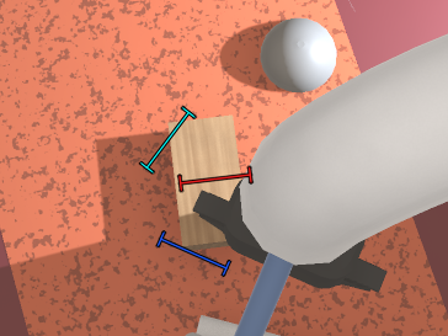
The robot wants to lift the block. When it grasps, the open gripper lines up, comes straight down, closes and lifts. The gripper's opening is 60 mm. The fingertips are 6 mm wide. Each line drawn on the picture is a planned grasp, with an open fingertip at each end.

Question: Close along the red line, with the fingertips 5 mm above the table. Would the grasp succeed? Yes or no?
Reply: No
